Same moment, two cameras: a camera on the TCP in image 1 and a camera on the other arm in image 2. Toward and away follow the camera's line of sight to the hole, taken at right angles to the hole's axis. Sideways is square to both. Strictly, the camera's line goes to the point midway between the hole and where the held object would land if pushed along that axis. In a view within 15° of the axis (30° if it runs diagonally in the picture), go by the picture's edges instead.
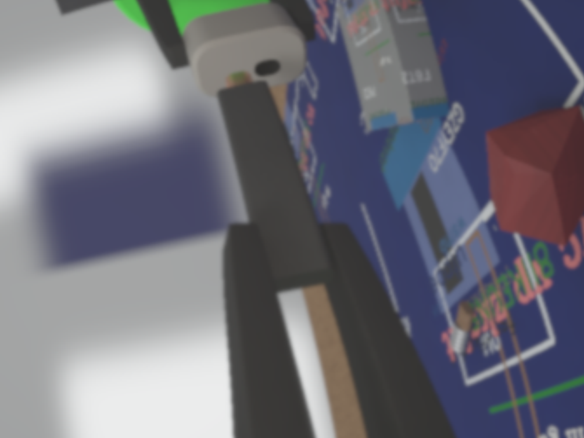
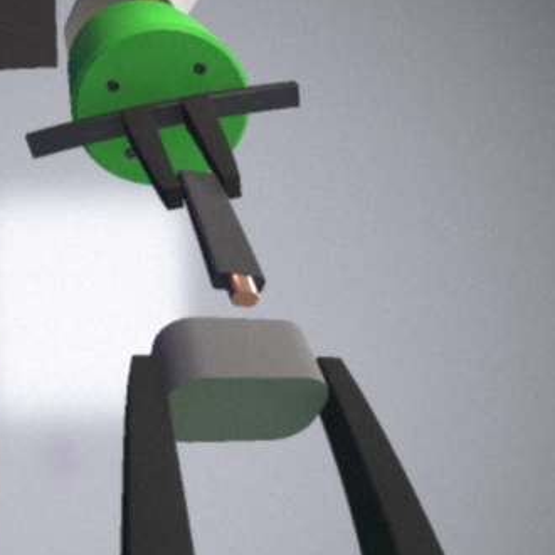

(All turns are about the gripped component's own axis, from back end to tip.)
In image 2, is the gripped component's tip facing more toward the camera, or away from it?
Toward
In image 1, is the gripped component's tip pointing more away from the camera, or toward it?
Away
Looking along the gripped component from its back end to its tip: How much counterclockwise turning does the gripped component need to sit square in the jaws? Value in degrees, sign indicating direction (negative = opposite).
-19
